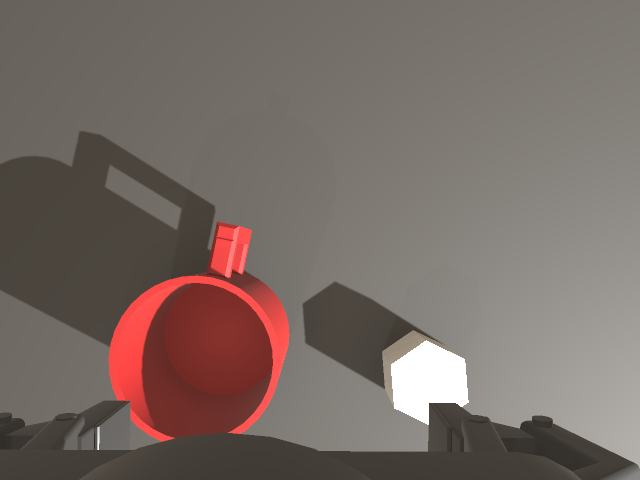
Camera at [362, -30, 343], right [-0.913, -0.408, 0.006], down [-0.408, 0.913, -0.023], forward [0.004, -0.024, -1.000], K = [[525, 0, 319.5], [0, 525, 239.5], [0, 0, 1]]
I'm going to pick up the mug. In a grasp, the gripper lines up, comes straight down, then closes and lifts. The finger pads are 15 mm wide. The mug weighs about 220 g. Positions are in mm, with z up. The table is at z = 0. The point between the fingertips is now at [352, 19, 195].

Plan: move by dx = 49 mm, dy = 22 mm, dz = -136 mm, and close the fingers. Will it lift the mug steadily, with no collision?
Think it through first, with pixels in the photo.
Open fingertips: [119, 342] and [274, 343]
Their height above the table: 59 mm
Way in: a finger hits the mug at [272, 337].
Answer: No
